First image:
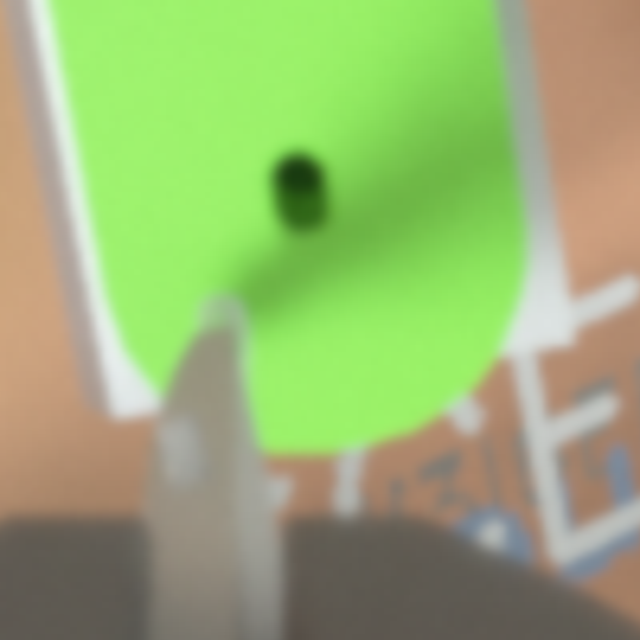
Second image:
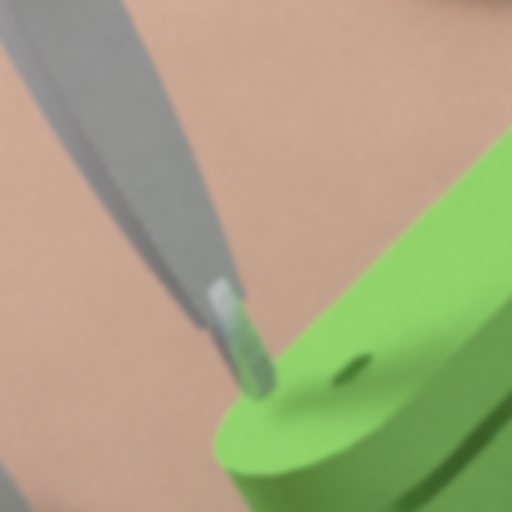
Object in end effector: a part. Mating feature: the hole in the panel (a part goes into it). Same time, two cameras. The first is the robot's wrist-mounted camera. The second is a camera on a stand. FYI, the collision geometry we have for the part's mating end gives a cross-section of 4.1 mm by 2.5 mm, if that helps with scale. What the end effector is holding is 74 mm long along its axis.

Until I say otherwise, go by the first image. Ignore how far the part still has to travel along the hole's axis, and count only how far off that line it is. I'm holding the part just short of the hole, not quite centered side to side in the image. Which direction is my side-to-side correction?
Rightward.
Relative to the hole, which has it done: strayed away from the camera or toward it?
away
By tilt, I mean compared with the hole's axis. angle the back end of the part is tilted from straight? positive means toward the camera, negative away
+2.9°
